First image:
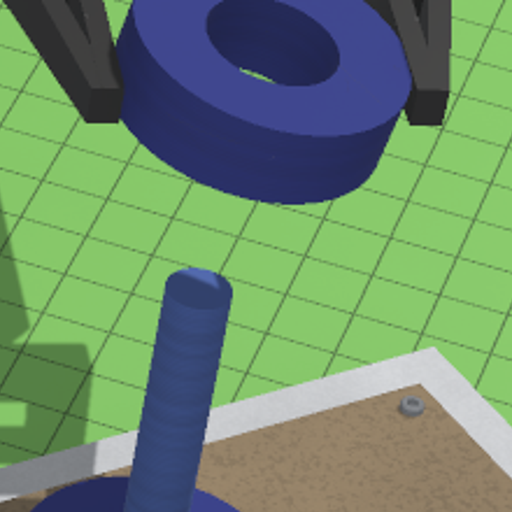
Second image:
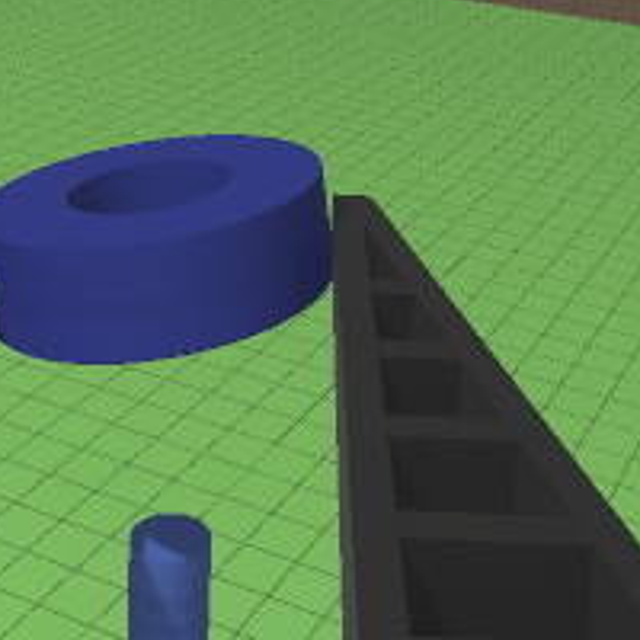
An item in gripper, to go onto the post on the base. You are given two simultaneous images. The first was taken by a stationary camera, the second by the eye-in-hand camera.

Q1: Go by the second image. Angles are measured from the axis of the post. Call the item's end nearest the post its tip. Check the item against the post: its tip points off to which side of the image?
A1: Right
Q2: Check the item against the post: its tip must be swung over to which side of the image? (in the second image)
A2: Left
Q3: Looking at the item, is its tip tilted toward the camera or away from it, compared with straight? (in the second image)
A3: toward
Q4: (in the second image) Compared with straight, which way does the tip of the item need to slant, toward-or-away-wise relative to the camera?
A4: Away from the camera
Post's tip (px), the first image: x=199, y=288
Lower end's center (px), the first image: x=243, y=111
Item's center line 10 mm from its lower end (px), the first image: x=266, y=55
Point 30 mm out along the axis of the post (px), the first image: x=231, y=120
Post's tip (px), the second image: x=170, y=537
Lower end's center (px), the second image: x=164, y=290
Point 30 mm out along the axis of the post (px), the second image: x=176, y=303
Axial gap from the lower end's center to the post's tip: 32 mm
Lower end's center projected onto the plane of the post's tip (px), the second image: x=158, y=536
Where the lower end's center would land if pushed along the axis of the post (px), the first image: x=209, y=288
